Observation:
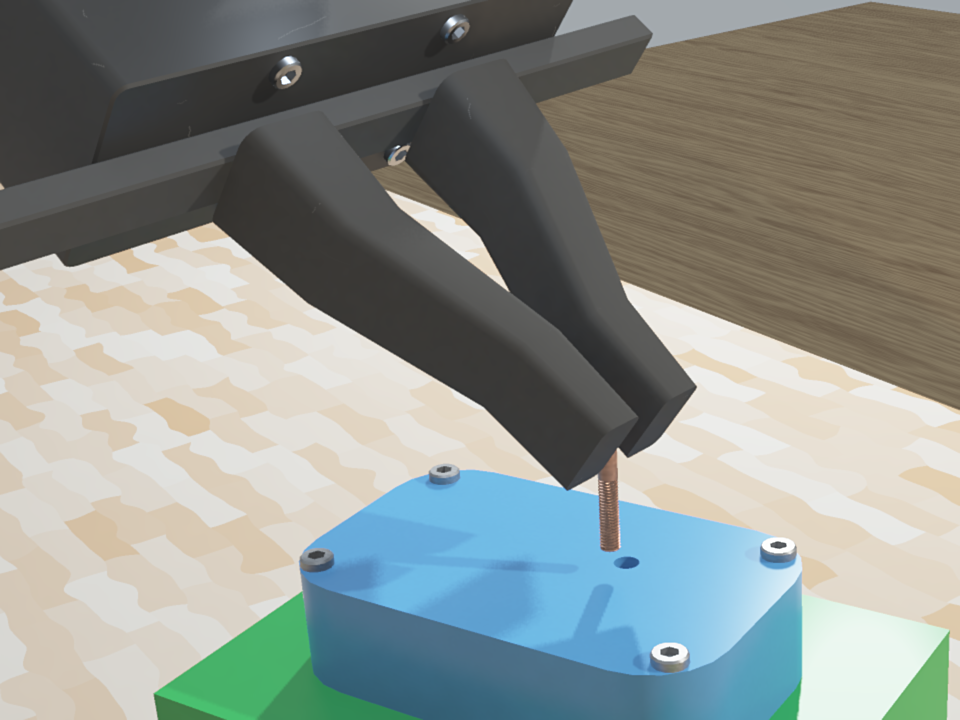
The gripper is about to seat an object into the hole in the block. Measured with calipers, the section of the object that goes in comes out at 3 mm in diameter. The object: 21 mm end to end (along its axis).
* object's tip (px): (610, 548)
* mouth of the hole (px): (626, 562)
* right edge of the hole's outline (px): (639, 562)
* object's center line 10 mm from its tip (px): (608, 484)
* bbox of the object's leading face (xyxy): [599, 544, 620, 552]
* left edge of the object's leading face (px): (599, 548)
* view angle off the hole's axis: 62 degrees
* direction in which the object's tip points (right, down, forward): [0.05, 0.95, 0.30]
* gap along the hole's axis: 4 mm
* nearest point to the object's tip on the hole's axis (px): (625, 540)
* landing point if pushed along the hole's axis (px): (611, 570)
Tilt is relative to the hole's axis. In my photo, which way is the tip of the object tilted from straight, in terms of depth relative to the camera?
Toward the camera
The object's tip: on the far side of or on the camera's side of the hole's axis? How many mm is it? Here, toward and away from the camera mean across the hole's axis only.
camera's side, 2 mm
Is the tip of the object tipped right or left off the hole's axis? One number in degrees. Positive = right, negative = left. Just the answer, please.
-1
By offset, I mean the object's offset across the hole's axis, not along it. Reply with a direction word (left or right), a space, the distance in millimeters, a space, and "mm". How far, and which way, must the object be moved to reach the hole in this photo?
right 2 mm
